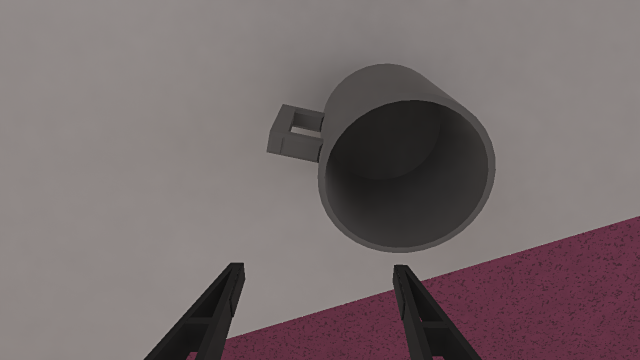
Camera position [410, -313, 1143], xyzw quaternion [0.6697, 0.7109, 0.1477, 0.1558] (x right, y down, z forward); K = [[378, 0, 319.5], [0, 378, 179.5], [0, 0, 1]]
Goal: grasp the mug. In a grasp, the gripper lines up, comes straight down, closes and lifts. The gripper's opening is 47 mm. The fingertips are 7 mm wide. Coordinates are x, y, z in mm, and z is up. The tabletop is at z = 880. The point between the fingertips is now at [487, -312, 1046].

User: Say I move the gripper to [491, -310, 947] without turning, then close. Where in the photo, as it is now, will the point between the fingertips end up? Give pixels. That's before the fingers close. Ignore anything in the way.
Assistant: [325, 164]

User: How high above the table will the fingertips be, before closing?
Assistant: 67 mm

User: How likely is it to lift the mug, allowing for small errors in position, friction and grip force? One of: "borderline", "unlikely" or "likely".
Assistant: likely

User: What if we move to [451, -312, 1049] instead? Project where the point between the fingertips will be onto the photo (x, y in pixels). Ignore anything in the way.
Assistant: [325, 171]

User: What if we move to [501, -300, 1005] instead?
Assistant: [346, 238]

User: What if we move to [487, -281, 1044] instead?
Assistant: [414, 273]

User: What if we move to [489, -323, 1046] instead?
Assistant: [283, 275]
